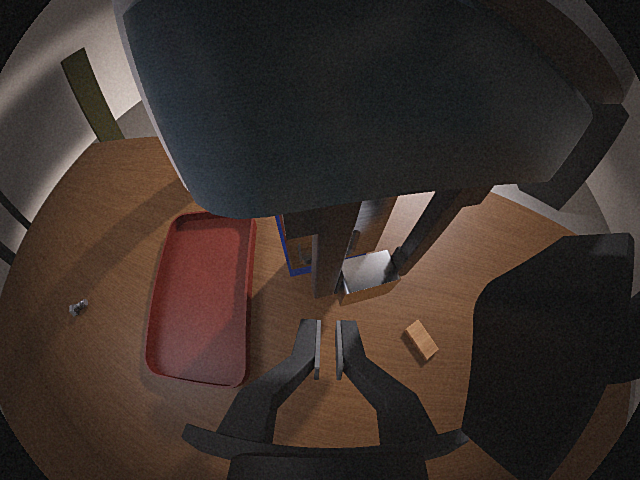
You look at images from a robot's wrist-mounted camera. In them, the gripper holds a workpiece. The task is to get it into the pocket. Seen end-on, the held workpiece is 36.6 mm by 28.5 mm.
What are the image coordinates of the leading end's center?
[359, 265]

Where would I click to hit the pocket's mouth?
[328, 248]

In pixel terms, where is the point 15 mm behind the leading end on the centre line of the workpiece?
[366, 285]

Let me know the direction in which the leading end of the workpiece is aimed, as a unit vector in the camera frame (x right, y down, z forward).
[-0.24, -0.83, 0.50]

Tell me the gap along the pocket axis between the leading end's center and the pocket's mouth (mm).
17

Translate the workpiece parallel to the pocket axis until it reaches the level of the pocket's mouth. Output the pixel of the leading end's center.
[351, 243]

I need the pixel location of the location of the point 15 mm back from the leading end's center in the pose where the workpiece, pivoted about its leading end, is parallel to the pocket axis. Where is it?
[366, 285]

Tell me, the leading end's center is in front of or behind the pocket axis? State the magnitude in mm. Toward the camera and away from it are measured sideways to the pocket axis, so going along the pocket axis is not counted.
4 mm behind

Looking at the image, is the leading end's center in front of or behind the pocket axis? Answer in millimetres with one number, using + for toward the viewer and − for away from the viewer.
-4

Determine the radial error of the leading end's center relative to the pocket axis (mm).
16
